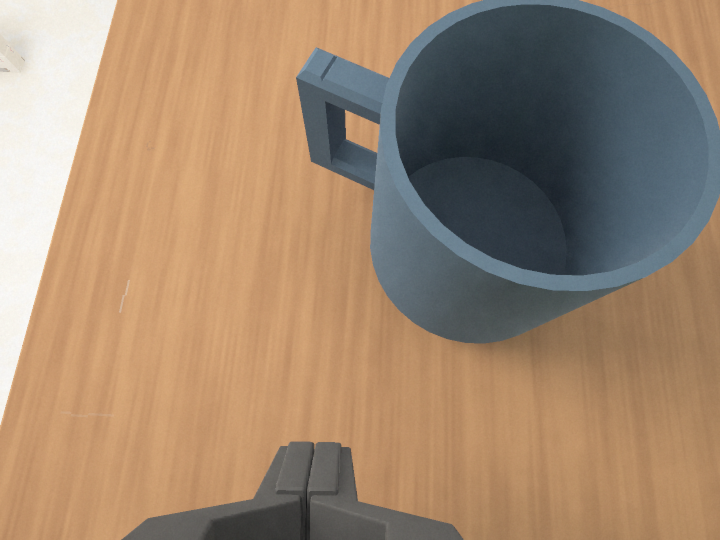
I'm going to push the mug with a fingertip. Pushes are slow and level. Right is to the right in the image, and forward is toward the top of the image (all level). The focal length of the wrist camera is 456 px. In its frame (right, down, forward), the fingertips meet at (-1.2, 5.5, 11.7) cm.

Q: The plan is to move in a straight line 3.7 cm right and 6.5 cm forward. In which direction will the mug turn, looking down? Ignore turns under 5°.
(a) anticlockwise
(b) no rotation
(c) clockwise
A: b

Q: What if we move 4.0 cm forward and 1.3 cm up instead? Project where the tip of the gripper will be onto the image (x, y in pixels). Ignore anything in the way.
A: (315, 319)

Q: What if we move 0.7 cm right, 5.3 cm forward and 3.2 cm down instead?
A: (345, 307)

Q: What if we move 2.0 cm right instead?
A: (394, 482)

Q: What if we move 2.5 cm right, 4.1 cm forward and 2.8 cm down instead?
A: (399, 337)

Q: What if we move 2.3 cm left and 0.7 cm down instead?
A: (233, 478)
